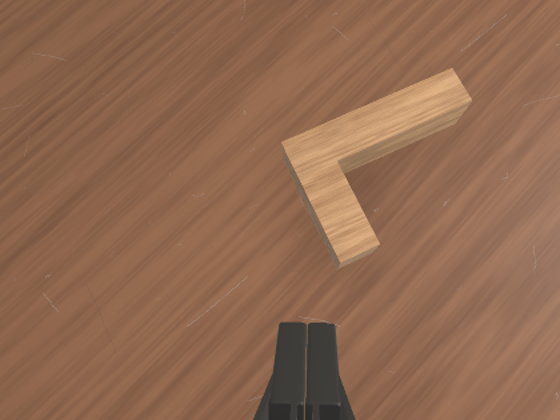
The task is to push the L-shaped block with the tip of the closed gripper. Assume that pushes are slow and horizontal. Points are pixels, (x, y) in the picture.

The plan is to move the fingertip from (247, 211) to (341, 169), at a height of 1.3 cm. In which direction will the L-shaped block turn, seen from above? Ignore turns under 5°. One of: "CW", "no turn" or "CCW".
no turn
